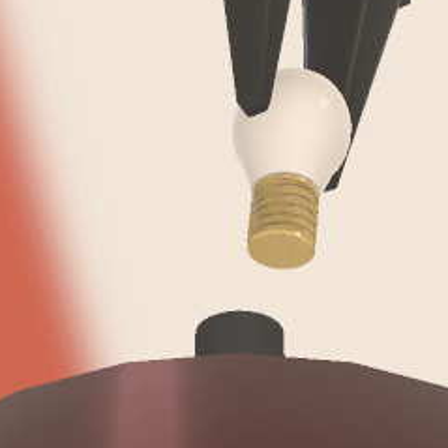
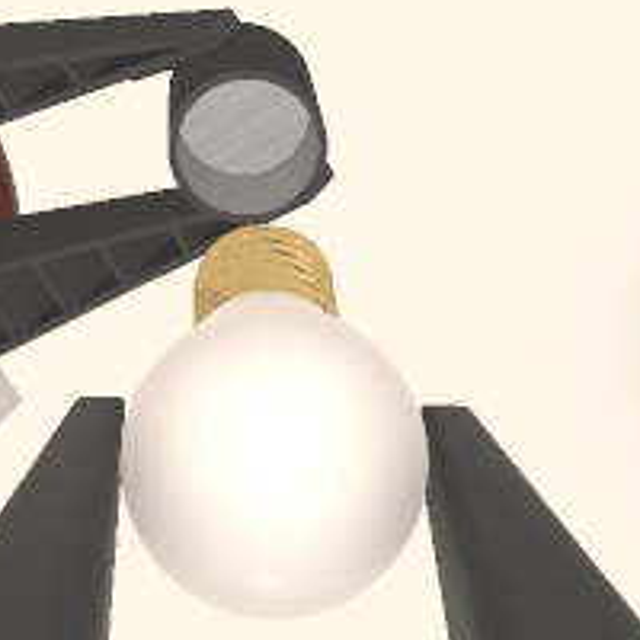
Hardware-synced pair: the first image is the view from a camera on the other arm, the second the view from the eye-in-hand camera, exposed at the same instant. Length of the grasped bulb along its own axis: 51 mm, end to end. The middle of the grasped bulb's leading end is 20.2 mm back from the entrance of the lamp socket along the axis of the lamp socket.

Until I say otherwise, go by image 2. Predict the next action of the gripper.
Tilt the grasped bulb's tail end 7° toward the viewer, pivoting on its leading end. Shift the grasped bulb 10.8 mm toward the viewer. Then push it straight in.
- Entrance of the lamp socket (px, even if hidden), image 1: [239, 334]
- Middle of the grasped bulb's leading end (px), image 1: [280, 252]
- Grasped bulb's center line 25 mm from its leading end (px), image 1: [288, 167]
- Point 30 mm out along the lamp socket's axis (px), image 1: [239, 231]
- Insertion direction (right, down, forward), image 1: [0.00, 0.90, -0.44]
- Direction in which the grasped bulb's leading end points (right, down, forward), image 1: [-0.10, 0.93, -0.37]
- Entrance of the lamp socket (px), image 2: [247, 147]
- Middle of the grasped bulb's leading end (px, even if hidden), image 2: [263, 284]
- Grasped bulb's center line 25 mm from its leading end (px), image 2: [270, 398]
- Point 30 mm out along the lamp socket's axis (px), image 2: [257, 226]
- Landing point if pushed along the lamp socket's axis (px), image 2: [256, 226]
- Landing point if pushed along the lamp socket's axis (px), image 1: [282, 324]
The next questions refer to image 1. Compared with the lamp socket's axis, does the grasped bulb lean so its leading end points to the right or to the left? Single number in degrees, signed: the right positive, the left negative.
-6
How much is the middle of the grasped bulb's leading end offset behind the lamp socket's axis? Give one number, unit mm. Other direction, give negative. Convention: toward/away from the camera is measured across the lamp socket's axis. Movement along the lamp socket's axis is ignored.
-4.3
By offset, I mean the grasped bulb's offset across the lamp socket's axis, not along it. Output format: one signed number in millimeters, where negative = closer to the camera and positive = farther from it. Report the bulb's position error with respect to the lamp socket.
-4.3
